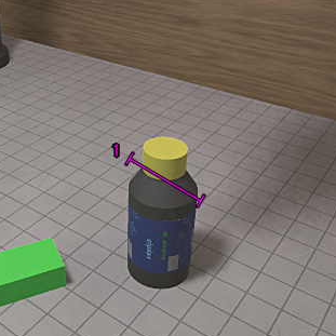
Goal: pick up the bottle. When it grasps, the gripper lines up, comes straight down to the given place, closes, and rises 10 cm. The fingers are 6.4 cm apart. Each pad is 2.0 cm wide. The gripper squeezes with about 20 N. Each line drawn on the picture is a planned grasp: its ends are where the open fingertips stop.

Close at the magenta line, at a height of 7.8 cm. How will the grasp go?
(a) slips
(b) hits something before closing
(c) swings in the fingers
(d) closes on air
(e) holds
e
